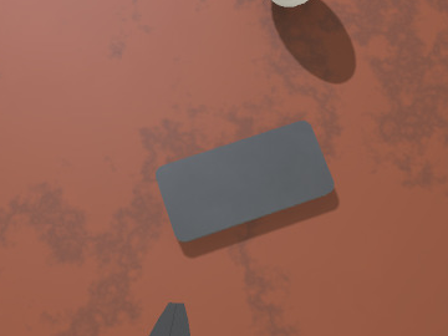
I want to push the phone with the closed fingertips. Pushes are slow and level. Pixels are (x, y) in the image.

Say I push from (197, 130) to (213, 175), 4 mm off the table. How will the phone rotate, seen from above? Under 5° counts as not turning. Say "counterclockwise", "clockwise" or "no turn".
counterclockwise
